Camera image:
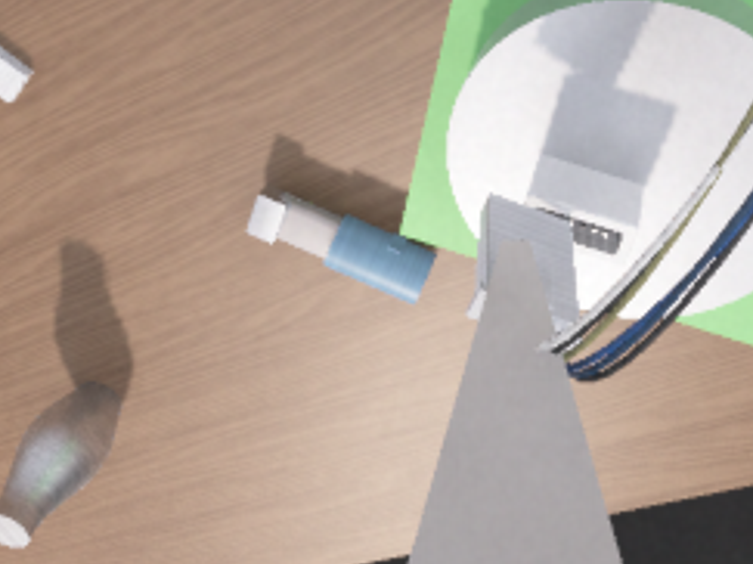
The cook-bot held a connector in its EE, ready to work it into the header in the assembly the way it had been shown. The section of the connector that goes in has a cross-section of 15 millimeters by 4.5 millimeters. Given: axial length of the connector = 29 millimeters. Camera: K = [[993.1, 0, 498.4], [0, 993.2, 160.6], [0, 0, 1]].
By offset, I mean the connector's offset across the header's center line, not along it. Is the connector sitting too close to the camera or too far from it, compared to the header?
Too close

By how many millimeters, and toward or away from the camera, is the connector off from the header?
2.4 mm toward the camera.

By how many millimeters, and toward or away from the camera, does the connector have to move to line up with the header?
2.4 mm away from the camera.

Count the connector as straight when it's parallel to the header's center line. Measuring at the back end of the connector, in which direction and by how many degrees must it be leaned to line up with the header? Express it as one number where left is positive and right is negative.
+9°

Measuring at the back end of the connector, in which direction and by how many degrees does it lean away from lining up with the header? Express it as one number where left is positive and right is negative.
-9°

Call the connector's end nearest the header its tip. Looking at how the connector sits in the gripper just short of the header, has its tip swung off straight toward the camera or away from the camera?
Its tip has swung 7° away from the camera.

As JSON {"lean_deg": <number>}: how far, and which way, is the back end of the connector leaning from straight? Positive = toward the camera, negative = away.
{"lean_deg": 7}

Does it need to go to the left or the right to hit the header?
right

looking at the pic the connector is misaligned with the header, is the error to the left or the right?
to the left

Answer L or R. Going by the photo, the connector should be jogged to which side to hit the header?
R

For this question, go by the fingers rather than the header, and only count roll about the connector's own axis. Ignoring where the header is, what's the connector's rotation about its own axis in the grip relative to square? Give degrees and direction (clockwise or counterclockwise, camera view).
24° clockwise

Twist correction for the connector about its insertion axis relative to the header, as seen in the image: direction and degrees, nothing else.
counterclockwise 9°
